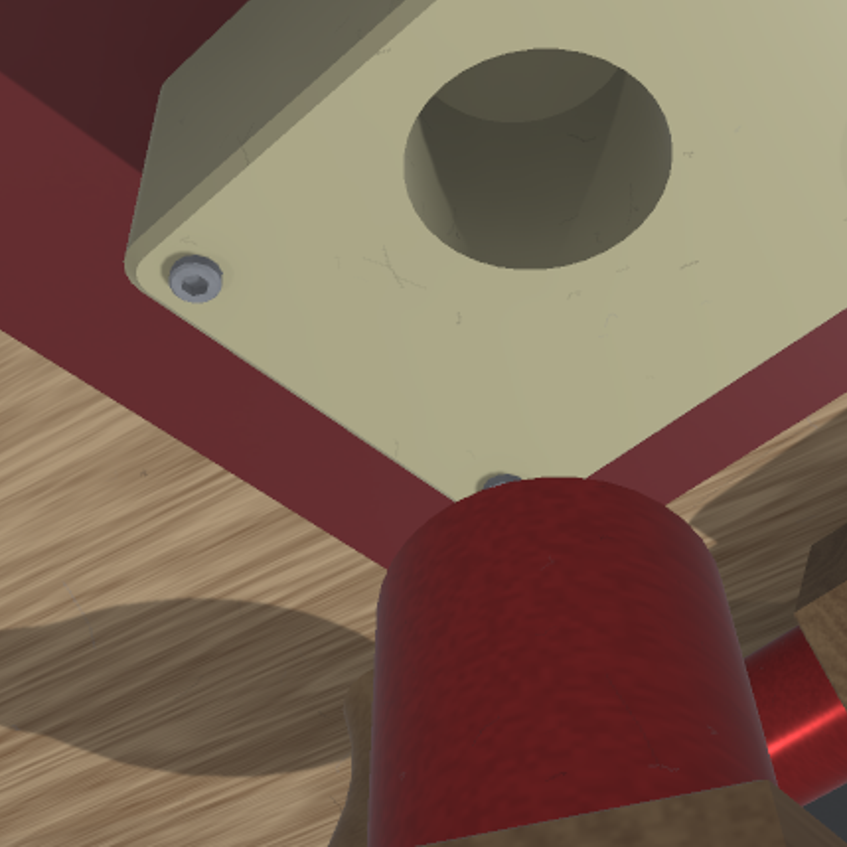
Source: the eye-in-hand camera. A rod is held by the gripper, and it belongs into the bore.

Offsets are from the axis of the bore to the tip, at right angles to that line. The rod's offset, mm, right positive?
-3.0 mm

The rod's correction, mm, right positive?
3.0 mm

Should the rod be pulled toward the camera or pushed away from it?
pulled

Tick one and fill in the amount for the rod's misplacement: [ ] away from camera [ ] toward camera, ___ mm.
Away from camera, 5.5 mm

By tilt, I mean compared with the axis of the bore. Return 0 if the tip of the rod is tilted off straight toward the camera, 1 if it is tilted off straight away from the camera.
1
